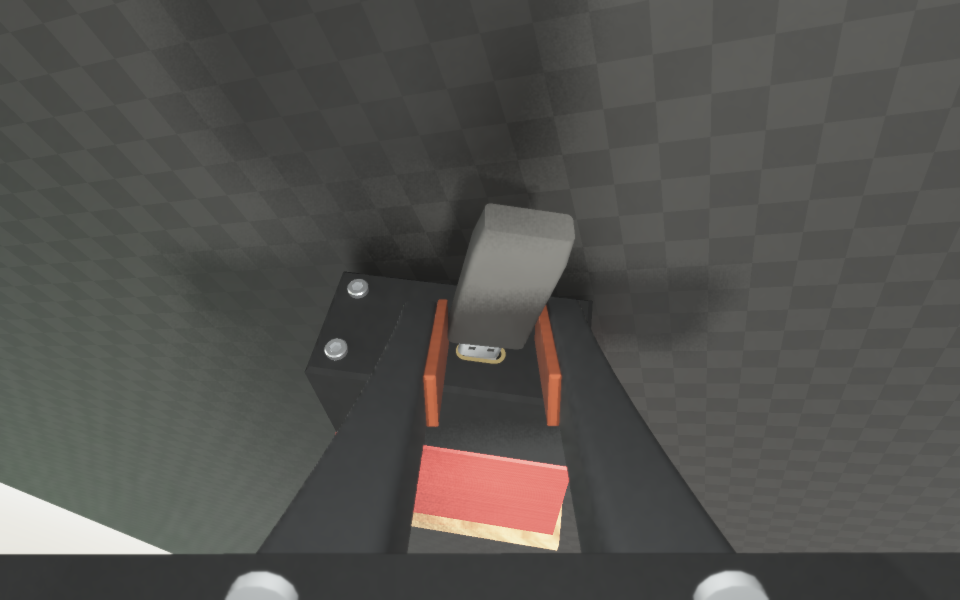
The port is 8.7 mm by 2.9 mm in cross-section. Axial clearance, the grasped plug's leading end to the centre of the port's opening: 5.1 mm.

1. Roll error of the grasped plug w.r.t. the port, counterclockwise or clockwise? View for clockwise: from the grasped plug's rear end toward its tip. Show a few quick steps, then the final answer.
Across its tip, its midline runs from (457, 349) to (498, 353)
Matched to the port, that would run from (458, 346) to (498, 356)
So it's rolled about 9° counterclockwise
Answer: counterclockwise

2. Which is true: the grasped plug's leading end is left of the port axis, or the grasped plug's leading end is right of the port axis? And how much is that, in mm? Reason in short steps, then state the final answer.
Tip at (478, 351), port at (480, 352)
Gap along the axis ≈ 5.1 mm
Pushed straight in, it lands at (478, 364)
Its miss has a component of 2.4 px left
Scale that way ≈ 4.85 px/mm
Offset = 2.4 / 4.85 = 0.5 mm
Answer: left, 0.5 mm

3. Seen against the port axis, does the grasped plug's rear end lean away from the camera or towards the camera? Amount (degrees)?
towards, 3 degrees

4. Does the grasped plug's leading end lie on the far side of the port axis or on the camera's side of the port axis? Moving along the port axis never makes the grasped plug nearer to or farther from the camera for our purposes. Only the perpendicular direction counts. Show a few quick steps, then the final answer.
Tip at (478, 351), port at (480, 352)
Gap along the axis ≈ 5.1 mm
Pushed straight in, it lands at (478, 364)
Its miss has a component of 12.1 px towards the camera
Scale that way ≈ 4.2 px/mm
Offset = 12.1 / 4.2 = 2.9 mm
Answer: camera's side

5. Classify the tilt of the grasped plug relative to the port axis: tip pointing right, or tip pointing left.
left

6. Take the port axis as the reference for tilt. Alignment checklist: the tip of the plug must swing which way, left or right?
right

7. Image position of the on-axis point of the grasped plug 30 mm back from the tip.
(514, 260)

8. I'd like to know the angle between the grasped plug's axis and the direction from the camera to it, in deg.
31 degrees

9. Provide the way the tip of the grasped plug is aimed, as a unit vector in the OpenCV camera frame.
[-0.19, 0.55, 0.81]

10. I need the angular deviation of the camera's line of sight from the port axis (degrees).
31 degrees

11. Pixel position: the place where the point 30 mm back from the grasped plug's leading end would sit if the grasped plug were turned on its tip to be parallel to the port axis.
(473, 252)
